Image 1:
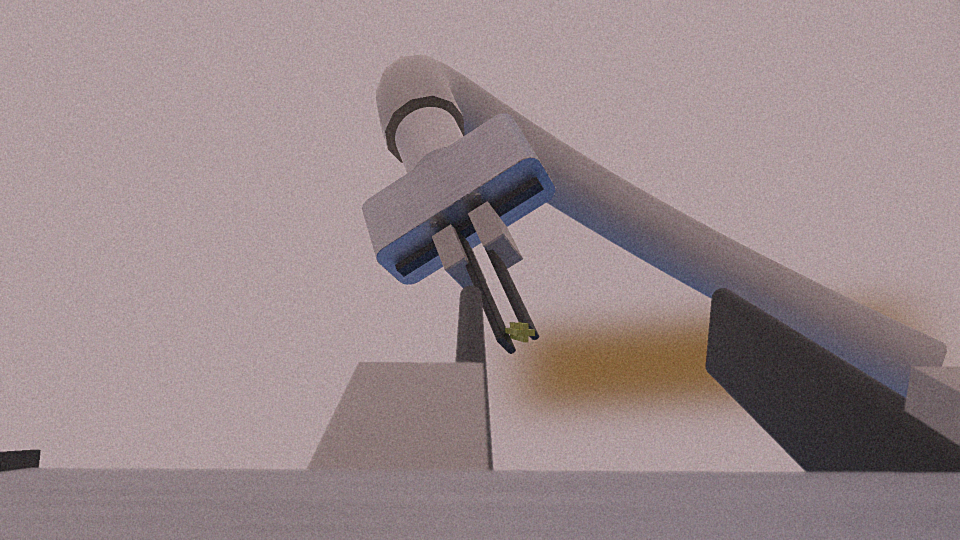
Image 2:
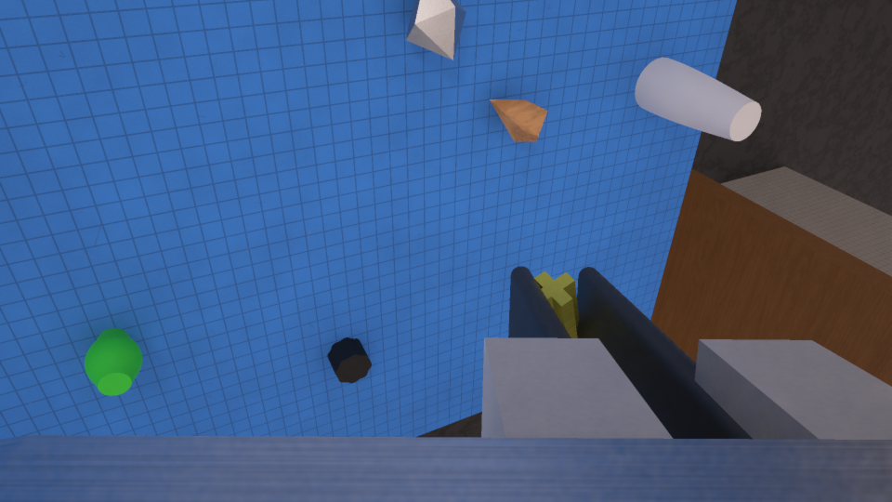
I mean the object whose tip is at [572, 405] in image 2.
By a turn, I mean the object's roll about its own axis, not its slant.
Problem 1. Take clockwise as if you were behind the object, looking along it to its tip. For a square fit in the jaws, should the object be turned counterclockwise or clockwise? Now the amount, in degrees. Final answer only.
31° clockwise
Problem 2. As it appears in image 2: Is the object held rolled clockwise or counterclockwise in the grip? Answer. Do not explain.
counterclockwise
